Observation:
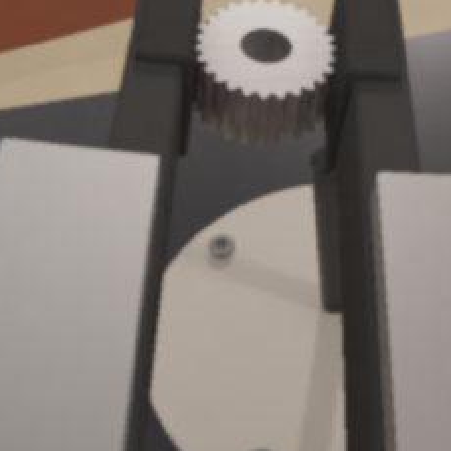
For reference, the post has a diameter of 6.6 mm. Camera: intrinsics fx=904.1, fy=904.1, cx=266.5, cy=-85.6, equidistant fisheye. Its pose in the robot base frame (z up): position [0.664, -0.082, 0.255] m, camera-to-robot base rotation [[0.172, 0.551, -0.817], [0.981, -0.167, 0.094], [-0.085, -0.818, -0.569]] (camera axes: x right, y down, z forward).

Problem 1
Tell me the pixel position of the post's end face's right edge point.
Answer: [340, 156]

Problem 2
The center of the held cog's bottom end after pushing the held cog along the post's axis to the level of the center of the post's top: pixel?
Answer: [275, 216]

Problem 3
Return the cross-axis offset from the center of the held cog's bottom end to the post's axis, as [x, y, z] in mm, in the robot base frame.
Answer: [-11.1, 11.7, 0.0]

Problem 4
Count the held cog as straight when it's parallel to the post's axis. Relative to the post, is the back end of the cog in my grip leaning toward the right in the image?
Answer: Yes

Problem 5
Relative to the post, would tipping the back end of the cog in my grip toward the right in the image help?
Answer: No

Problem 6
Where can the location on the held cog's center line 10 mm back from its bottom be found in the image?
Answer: [265, 48]

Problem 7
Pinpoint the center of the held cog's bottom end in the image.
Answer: [259, 96]

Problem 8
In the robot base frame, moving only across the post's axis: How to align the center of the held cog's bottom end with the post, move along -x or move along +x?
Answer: -x

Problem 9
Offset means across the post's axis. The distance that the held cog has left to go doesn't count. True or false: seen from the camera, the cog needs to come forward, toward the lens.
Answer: False

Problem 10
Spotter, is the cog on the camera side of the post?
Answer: Yes

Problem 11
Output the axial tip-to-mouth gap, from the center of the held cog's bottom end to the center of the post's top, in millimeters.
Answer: 31.3 mm

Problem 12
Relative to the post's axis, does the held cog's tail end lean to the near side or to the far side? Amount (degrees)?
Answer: Near side, 0.8 degrees

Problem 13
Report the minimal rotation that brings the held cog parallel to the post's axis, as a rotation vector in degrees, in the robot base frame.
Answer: [10, -2, 0]

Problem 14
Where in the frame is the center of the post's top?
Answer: [327, 157]

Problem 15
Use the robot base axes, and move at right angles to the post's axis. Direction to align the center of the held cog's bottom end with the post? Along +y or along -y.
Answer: +y
